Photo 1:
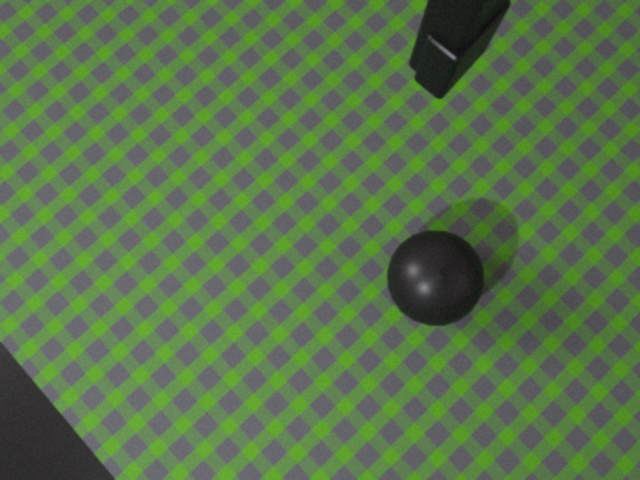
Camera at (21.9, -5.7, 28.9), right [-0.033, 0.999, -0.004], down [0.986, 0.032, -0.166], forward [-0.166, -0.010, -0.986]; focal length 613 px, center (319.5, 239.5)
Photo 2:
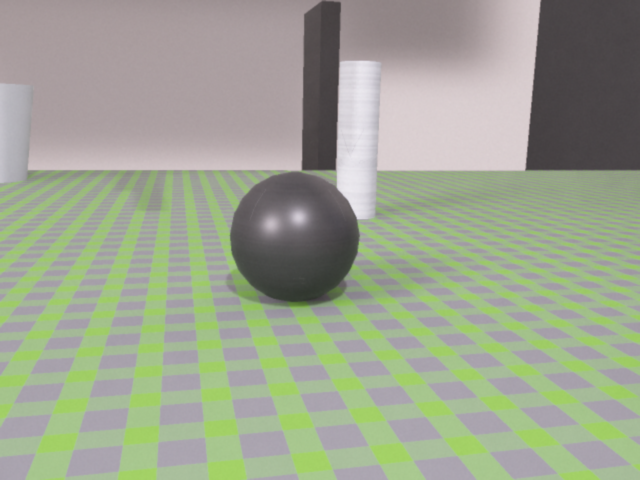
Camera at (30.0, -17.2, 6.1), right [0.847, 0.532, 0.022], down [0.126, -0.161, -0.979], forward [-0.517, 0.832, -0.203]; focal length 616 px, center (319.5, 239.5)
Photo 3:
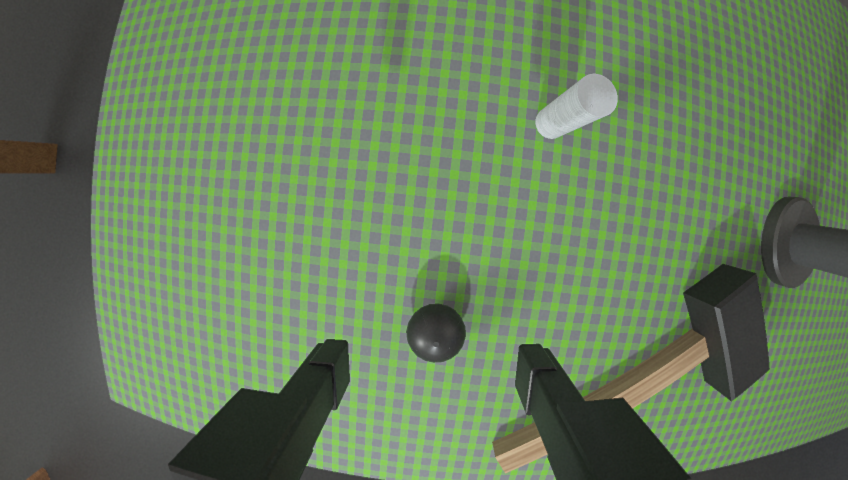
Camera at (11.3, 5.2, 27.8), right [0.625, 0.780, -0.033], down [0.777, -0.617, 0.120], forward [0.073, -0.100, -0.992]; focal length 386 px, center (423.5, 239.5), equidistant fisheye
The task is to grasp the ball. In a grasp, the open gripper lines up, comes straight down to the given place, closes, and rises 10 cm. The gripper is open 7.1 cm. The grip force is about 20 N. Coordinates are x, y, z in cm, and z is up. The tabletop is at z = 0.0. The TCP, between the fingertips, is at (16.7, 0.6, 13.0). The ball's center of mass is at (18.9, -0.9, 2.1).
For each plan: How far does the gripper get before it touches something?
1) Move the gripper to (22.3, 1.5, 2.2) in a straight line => About 10.1 cm
